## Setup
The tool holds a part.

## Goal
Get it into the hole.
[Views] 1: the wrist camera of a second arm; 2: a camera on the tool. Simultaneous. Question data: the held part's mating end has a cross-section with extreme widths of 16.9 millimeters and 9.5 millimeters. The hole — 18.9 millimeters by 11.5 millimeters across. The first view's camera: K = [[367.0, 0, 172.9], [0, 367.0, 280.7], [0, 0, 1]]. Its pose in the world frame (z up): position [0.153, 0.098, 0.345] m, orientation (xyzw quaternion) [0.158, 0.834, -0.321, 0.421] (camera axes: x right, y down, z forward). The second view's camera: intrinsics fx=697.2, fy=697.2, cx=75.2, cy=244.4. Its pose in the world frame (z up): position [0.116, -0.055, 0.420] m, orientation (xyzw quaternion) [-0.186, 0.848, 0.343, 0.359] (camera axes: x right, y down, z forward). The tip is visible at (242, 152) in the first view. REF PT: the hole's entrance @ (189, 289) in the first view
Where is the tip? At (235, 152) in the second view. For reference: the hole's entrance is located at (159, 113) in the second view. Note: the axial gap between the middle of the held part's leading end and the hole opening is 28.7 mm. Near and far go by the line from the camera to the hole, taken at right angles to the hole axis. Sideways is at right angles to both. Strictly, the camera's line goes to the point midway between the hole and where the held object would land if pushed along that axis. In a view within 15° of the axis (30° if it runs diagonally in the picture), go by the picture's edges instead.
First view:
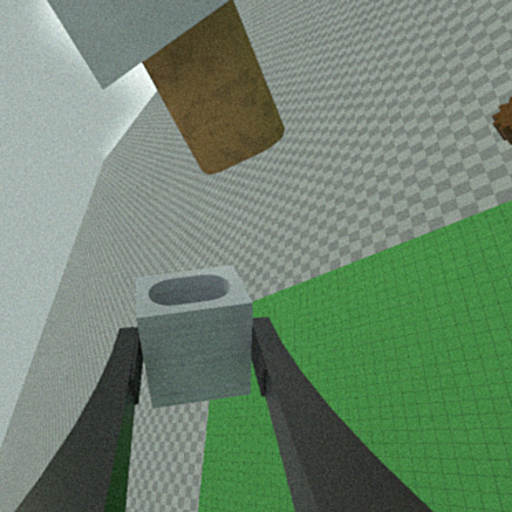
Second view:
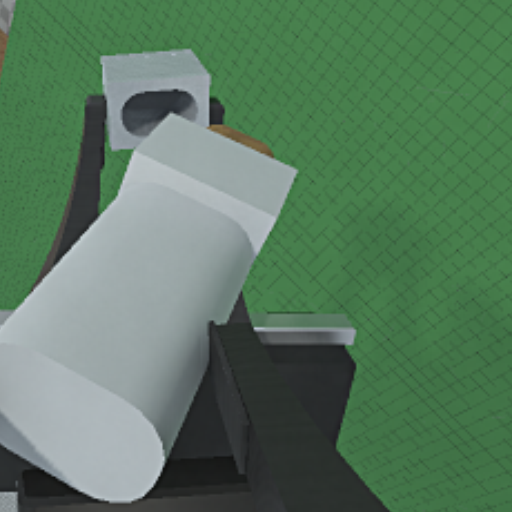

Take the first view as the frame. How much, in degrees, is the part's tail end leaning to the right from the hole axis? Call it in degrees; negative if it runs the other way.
-25

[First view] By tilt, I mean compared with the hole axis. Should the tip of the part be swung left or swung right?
It should be swung left.

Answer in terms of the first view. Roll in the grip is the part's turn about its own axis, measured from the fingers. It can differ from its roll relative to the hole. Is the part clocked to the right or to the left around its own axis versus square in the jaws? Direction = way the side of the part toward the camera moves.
Left

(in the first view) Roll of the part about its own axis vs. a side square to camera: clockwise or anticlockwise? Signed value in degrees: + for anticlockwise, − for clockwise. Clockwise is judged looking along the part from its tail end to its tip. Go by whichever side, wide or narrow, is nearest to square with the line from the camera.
-13

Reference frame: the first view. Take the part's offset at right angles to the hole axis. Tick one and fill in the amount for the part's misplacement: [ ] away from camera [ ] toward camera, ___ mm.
Away from camera, 2.0 mm

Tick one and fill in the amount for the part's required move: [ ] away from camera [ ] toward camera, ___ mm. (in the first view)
Toward camera, 2.0 mm

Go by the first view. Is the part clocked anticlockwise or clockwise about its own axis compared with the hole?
Clockwise

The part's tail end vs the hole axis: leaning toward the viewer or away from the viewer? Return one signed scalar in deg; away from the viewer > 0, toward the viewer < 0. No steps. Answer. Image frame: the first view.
-5
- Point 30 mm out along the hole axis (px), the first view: (178, 153)
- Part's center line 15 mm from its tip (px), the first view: (205, 75)
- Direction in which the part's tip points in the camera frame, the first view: [0.51, 0.71, 0.48]
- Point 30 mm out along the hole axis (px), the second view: (178, 158)
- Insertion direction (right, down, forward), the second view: [-0.03, -0.47, 0.88]
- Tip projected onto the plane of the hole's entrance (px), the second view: (209, 110)
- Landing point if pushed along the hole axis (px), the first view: (241, 282)

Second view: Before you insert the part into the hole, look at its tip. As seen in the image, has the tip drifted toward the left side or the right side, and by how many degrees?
The right side, 23 degrees

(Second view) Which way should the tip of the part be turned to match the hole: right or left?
Left
